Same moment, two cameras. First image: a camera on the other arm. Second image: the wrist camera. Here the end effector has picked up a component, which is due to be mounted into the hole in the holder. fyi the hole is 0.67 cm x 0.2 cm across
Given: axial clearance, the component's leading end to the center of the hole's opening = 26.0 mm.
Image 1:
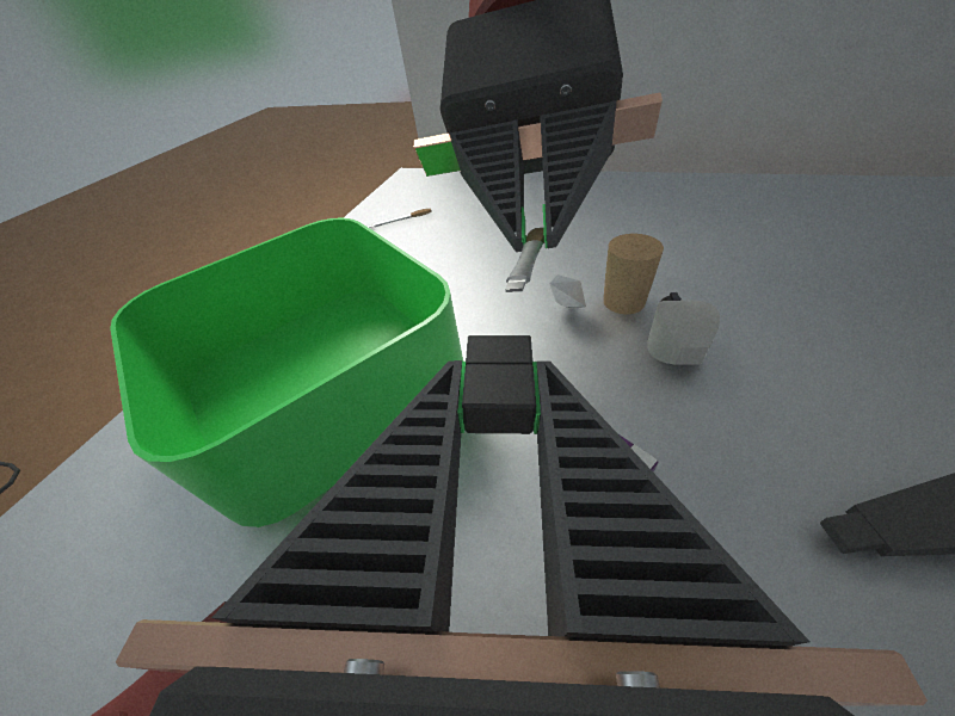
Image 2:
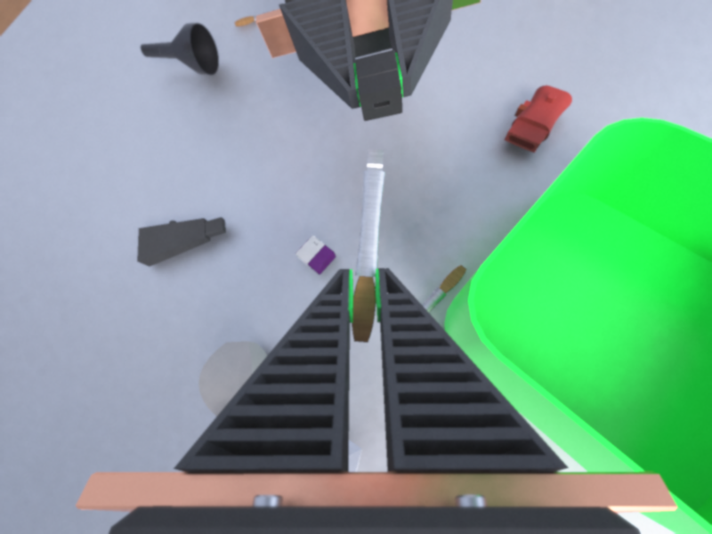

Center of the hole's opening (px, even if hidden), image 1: (499, 351)
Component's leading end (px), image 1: (513, 290)
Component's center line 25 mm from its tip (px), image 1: (524, 264)
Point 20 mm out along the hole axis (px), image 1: (499, 306)
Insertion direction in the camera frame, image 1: [-0.04, 0.74, -0.67]
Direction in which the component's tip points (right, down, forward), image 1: [-0.24, 0.54, -0.80]
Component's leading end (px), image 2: (376, 150)
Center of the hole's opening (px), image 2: (381, 104)
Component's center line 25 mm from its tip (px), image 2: (371, 212)
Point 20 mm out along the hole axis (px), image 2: (386, 139)
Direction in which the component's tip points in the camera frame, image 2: [0.08, -0.99, 0.11]
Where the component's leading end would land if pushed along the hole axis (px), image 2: (370, 103)
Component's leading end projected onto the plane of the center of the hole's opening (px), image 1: (515, 346)
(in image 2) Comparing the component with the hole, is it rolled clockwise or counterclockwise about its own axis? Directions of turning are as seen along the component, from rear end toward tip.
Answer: Clockwise
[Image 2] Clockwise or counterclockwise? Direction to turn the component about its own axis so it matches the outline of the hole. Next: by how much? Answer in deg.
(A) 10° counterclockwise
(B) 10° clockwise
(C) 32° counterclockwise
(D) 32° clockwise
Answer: A
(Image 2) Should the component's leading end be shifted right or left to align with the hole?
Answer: Right
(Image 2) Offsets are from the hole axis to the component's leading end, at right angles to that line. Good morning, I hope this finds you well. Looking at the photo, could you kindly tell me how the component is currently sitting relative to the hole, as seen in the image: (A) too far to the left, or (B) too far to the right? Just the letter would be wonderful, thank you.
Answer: A
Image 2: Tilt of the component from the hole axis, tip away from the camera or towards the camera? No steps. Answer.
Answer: Towards
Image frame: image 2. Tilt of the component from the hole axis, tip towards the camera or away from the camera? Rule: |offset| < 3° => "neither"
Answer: Towards
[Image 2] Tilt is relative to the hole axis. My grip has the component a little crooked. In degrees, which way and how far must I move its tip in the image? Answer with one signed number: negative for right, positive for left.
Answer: 11°
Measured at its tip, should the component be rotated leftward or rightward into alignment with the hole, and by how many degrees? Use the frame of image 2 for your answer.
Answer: Leftward, 11°
